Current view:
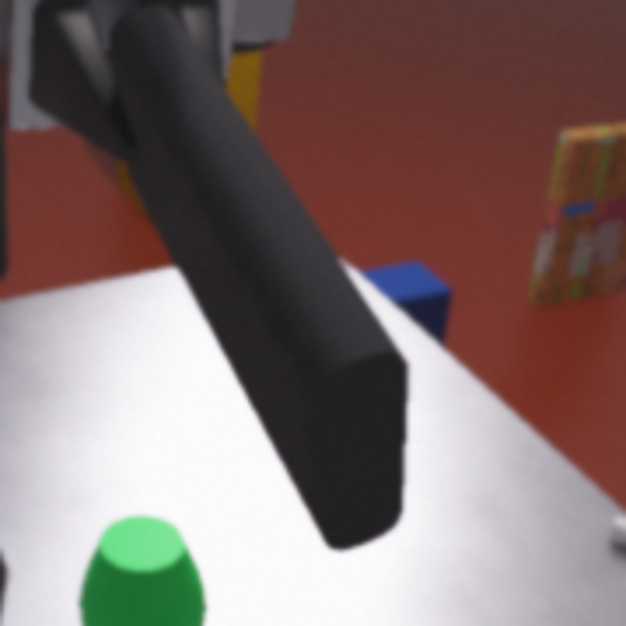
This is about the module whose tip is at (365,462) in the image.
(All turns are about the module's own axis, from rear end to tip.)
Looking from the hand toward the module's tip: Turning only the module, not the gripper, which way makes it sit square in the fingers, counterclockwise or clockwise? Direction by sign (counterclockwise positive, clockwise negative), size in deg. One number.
12
